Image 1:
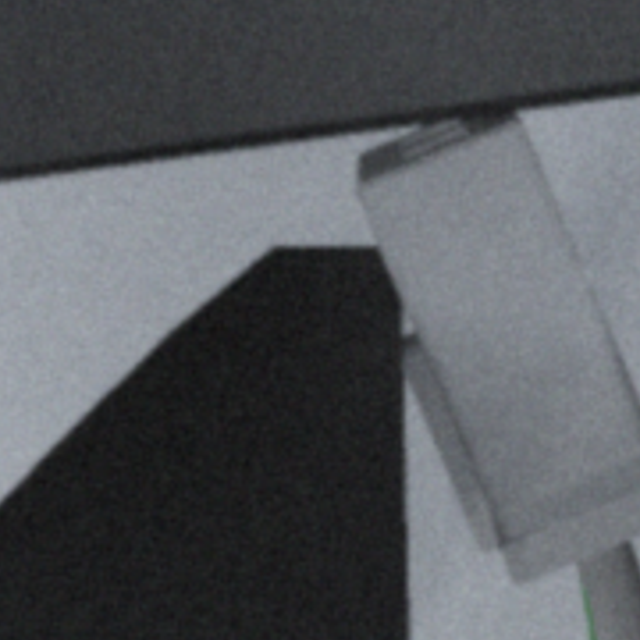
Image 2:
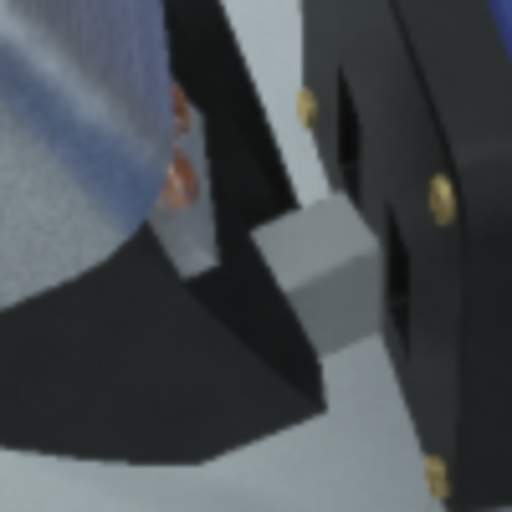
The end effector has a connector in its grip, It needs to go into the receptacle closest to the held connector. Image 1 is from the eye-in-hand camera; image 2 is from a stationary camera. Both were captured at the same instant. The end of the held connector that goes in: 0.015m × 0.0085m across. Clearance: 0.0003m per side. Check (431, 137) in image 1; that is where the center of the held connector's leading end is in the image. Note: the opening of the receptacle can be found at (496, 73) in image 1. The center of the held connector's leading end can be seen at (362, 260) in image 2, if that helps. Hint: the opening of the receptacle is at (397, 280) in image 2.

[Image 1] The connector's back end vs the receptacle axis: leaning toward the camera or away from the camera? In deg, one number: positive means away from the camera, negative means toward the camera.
+2
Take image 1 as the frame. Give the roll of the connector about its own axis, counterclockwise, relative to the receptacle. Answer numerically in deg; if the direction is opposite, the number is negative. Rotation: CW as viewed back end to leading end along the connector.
-6
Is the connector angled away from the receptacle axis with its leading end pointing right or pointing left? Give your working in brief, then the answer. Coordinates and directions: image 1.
Leading end at (431, 137)
10 mm back along its center line: (509, 321)
If it were straight, that would be at (460, 335)
The difference has a component of 50.4 px right
At about 20.02 px/mm, that's 50.4 / 20.02 = 2.5 mm
Its back end leans asin(2.5 / 10) = 14° that way, so its leading end points left
So: Left
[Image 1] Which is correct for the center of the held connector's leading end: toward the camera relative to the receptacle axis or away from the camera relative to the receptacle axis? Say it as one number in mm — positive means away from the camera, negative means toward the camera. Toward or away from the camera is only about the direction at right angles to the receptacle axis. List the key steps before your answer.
Image 1: leading end at (431, 137), receptacle at (496, 73)
Image 2: leading end at (362, 260), receptacle at (397, 280)
Let g be the gap along the axis, d the offset away from image 1's camera, and s the offset to the right in image 1
s ≈ -3.6 mm
In image 1 it looks 2.7 mm out along the axis: 1.0 g - 0.04 d = 2.7
In image 2 it looks -2.6 mm across the axis (down is positive): 0.61 d + 0.79 s = -2.6
Solving: g = 2.7 mm, d = 0.4 mm
So: +0.4
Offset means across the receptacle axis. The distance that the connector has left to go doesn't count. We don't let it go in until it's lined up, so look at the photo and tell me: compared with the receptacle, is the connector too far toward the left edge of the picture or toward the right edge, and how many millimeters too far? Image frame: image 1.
Toward the left edge, 3.6 mm
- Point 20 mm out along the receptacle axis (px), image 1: (553, 473)
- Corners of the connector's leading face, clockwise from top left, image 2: (342, 186), (383, 246), (383, 334), (342, 275)
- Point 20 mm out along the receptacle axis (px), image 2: (204, 317)
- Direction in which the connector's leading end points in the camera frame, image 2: [0.88, -0.42, 0.21]
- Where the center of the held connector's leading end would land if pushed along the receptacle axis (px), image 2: (388, 255)
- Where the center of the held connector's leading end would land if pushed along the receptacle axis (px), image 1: (424, 83)
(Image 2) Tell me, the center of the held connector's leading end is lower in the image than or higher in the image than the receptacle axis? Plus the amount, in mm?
Higher, 2.6 mm
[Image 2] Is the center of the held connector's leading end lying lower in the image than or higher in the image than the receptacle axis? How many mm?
Higher, 2.6 mm
